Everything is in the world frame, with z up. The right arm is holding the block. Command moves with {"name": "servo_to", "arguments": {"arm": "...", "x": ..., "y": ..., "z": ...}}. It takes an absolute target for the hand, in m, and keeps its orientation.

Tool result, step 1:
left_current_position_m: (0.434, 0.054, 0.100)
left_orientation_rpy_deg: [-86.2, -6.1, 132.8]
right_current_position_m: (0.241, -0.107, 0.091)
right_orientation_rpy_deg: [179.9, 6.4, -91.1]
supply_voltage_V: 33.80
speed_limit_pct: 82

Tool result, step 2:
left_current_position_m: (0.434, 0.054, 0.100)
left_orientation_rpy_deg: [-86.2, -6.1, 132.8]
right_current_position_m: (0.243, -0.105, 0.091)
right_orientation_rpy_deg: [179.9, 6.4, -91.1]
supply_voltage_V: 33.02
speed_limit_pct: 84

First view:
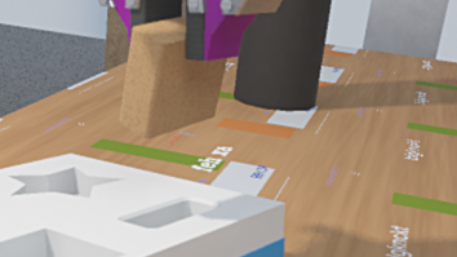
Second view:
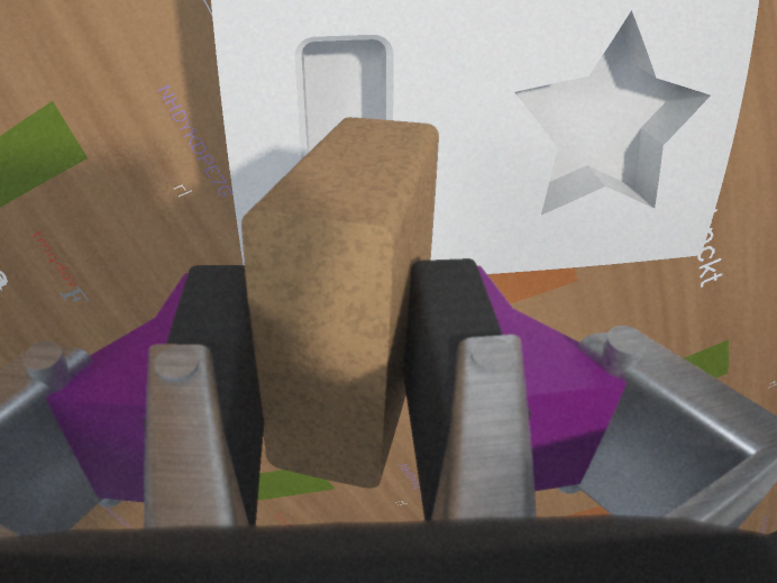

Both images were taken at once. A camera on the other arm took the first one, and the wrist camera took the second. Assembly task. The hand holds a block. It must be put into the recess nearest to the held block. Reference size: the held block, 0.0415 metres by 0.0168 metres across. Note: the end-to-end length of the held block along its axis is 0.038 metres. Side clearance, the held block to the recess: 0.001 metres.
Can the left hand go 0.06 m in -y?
{"name": "servo_to", "arguments": {"arm": "left", "x": 0.434, "y": -0.006, "z": 0.100}}
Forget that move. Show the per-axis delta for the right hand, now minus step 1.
(0.002, 0.002, 0.000)
